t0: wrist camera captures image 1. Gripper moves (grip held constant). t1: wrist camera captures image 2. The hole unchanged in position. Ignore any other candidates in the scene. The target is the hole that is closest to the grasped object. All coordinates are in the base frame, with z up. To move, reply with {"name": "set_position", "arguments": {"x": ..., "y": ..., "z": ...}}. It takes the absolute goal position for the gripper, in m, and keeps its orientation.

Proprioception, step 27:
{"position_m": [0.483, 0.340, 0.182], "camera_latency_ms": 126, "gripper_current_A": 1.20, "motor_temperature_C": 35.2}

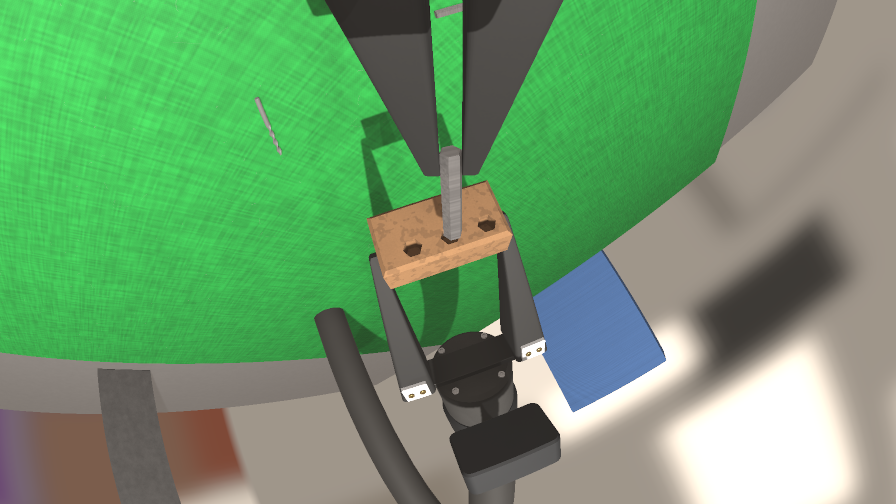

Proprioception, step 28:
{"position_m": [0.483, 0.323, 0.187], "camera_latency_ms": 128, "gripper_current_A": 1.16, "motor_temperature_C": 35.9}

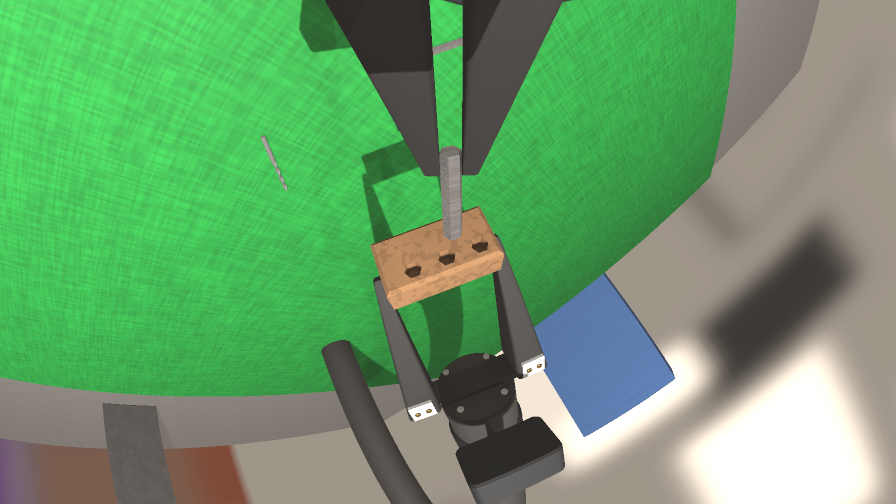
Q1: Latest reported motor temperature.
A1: 35.9 C
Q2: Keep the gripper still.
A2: {"name": "set_position", "arguments": {"x": 0.483, "y": 0.323, "z": 0.187}}
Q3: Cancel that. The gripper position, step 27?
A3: [0.483, 0.340, 0.182]
